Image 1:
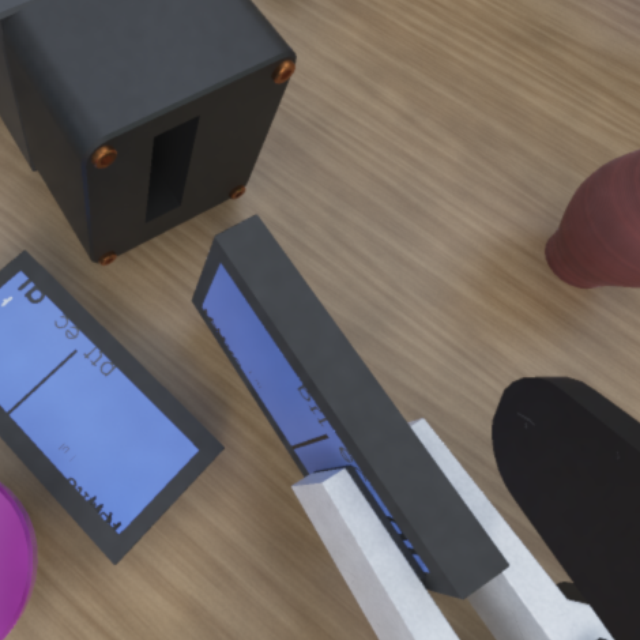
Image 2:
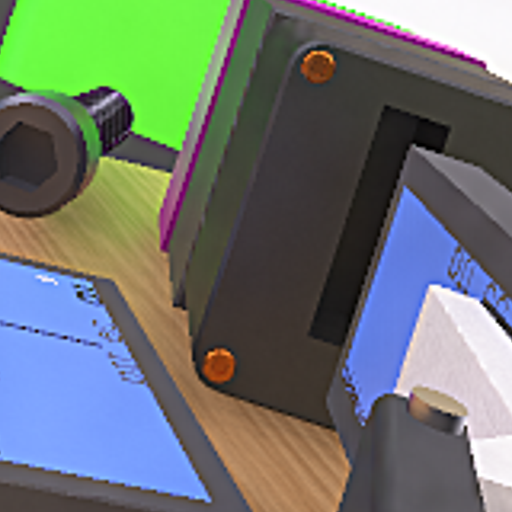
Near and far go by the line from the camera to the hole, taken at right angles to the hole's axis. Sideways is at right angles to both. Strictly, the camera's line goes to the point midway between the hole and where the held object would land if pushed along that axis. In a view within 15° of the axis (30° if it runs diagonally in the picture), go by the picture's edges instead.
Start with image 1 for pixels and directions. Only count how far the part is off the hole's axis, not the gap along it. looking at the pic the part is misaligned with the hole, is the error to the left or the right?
to the left
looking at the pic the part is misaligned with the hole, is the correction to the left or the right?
to the right
